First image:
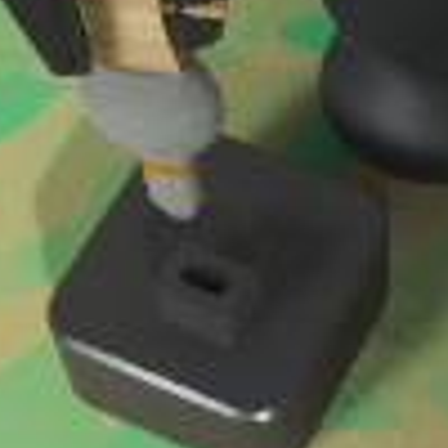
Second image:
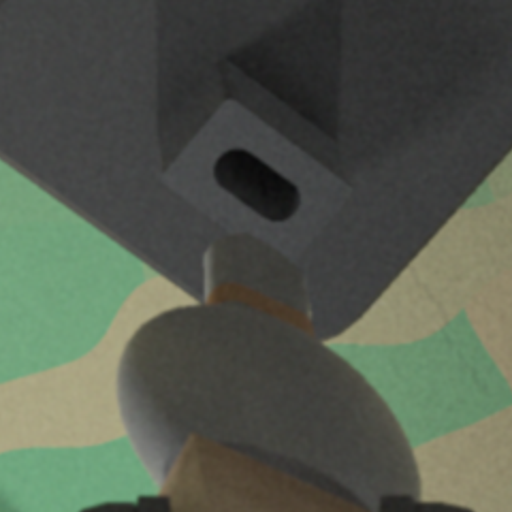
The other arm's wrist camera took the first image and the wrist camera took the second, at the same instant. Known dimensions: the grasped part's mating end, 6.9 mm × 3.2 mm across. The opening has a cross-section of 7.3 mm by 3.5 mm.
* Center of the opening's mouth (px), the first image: [205, 278]
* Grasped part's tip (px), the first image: [182, 214]
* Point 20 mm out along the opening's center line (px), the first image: [190, 195]
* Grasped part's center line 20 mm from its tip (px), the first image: [156, 120]
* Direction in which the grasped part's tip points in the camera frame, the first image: [0.06, 0.48, 0.87]
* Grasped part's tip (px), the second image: [253, 246]
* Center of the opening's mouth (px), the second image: [257, 185]
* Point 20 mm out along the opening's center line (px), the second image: [282, 310]
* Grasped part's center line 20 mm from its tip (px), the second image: [265, 392]
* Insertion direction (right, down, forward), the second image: [-0.02, -0.27, 0.96]
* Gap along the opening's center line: 14.0 mm
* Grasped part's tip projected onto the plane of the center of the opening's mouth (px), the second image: [237, 164]
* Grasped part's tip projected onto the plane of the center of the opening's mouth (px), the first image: [192, 270]
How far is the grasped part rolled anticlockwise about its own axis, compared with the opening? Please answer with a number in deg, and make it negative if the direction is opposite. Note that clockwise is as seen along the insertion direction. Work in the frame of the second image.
13
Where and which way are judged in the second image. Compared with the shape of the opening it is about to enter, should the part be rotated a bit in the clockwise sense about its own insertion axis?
Yes
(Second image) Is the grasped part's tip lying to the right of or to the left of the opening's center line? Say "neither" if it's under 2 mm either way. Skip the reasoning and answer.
neither
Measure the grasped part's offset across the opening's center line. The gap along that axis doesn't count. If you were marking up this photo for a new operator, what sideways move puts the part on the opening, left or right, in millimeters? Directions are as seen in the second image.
Right, 1.1 mm
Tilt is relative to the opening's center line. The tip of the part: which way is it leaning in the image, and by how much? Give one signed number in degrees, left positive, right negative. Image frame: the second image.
-2°
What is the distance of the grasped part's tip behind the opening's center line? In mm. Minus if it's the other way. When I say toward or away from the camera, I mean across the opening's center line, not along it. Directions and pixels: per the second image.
-1.9
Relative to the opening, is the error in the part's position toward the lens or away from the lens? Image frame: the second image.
Toward the lens
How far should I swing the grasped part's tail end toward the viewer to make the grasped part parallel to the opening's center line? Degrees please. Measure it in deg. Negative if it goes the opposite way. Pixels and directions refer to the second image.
-1
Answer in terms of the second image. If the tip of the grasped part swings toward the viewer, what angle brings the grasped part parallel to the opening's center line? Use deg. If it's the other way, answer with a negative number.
1
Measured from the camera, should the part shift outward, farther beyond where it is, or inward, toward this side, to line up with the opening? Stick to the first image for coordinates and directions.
Inward
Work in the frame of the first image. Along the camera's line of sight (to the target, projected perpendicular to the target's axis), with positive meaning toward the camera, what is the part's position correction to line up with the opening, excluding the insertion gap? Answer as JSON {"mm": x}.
{"mm": 1.6}
